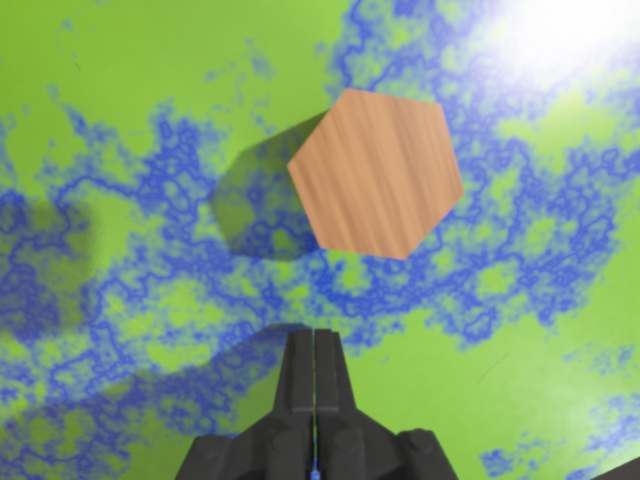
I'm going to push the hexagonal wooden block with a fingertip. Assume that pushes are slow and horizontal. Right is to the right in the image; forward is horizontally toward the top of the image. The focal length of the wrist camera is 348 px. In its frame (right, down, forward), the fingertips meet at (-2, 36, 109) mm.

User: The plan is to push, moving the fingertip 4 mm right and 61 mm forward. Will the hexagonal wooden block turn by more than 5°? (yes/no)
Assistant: yes

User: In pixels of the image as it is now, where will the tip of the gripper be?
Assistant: (327, 157)

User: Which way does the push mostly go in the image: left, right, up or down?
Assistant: up

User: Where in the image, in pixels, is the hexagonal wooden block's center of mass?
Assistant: (364, 172)

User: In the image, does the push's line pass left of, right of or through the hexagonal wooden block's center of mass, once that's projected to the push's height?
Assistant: Left of it

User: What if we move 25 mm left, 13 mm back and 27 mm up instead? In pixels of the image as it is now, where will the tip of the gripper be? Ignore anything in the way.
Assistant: (214, 469)

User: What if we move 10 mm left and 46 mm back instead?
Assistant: (286, 472)
